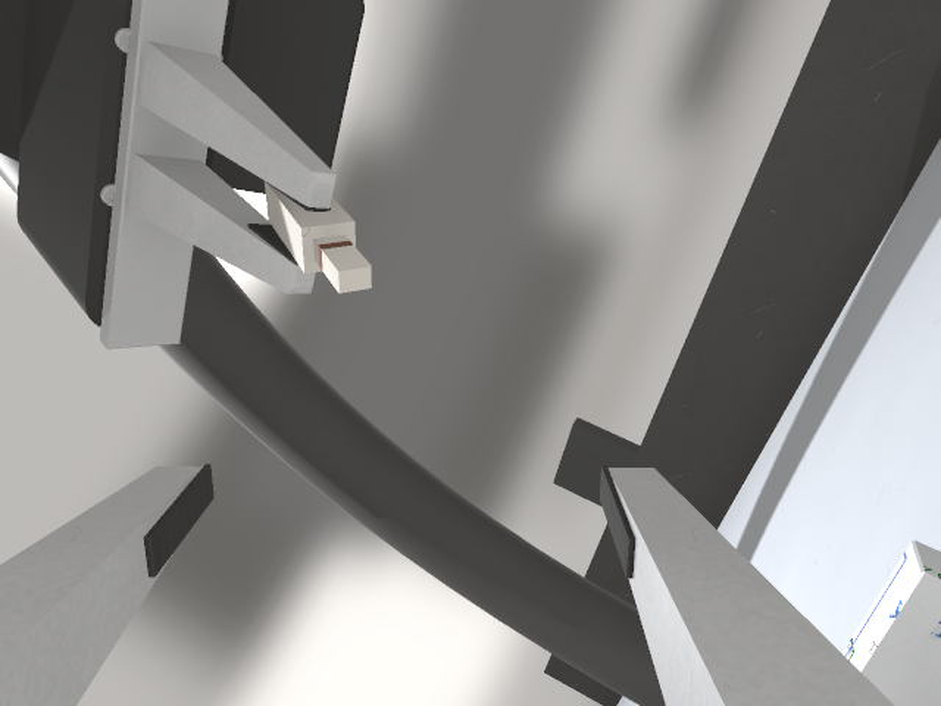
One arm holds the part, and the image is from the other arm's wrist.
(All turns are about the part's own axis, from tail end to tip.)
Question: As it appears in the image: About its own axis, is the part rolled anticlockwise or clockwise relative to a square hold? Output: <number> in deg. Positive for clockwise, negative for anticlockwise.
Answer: -15.3

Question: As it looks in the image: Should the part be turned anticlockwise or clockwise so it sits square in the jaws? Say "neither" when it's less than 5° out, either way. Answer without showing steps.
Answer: Clockwise

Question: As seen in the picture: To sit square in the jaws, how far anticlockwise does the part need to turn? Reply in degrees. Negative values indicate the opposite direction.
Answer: -15.3
